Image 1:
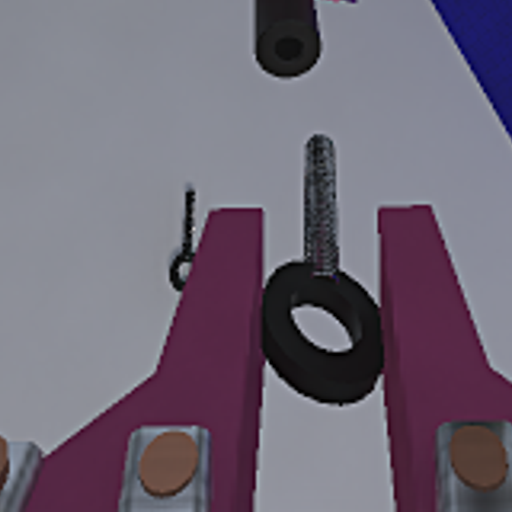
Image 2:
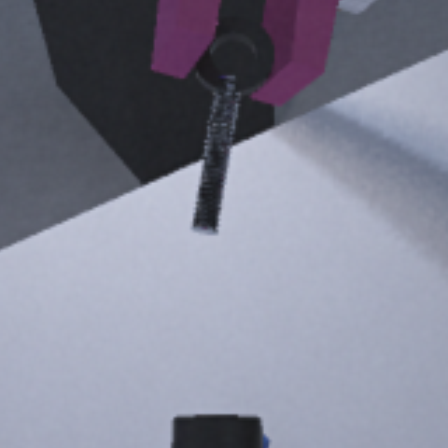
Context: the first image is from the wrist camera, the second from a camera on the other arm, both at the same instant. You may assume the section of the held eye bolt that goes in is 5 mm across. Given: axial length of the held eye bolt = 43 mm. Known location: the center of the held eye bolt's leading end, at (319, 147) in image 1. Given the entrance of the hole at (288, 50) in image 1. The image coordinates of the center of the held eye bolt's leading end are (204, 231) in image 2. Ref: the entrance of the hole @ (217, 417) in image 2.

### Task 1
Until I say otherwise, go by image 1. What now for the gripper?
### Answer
Swing the held eye bolt's tail end 4° to the right and 11° further from the camera, pivoting on its leading end. Shift the held eye bolt 3.8 mm to the left and 2.6 mm further from the camera. Then slide it straight in.
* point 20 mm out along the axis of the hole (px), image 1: (295, 122)
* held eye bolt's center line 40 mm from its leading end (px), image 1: (322, 370)
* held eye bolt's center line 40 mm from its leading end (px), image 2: (237, 32)
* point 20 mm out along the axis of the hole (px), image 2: (218, 290)
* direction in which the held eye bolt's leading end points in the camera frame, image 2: [-0.15, 0.93, -0.33]
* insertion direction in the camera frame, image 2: [0.00, 0.89, -0.46]
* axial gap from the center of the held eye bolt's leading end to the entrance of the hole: 29.3 mm
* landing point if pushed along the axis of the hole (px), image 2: (201, 415)
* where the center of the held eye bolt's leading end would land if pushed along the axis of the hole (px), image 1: (305, 37)
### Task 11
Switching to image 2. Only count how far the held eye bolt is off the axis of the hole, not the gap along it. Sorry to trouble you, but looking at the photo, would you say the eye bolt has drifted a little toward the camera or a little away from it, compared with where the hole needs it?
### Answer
toward
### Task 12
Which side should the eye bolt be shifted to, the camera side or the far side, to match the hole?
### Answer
The far side, 3.9 mm.
